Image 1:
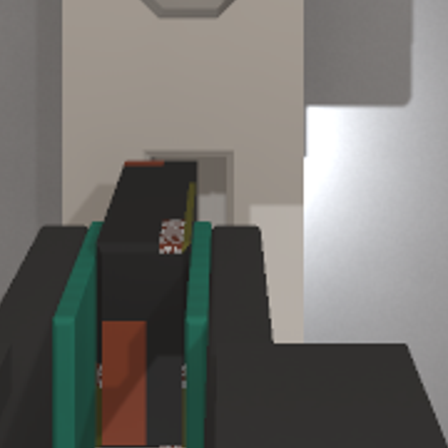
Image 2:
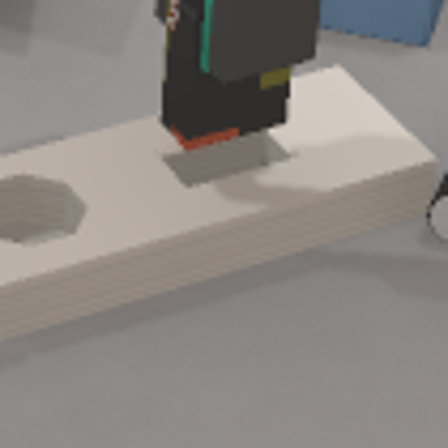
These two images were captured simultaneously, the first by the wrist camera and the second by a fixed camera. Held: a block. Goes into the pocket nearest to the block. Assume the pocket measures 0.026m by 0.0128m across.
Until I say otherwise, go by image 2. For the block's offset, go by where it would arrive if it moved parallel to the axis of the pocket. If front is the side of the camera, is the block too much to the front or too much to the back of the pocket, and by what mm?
Too much to the front, 5 mm.
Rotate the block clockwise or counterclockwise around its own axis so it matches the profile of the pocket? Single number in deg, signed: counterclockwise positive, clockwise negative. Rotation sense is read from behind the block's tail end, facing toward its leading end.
0
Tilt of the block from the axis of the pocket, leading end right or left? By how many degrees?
0°
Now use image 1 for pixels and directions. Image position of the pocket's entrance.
(188, 236)
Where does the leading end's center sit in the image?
(162, 237)
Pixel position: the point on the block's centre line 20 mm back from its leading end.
(151, 295)
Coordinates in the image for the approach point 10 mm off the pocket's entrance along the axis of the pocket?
(185, 260)
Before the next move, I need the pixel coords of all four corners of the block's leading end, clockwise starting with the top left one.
(131, 164), (192, 164), (192, 309), (131, 309)
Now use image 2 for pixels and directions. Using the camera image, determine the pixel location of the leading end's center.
(223, 126)
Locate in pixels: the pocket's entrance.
(227, 153)
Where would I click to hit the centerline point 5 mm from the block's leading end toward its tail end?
(225, 107)
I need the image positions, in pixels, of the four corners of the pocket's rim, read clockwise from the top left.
(160, 152), (263, 123), (294, 154), (189, 183)
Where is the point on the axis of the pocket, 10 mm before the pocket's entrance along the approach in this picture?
(230, 114)
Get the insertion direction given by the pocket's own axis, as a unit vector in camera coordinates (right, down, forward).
[-0.07, 0.81, 0.58]
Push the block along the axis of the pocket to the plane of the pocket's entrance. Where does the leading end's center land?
(220, 166)
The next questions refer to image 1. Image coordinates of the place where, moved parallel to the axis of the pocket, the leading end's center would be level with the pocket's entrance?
(166, 213)
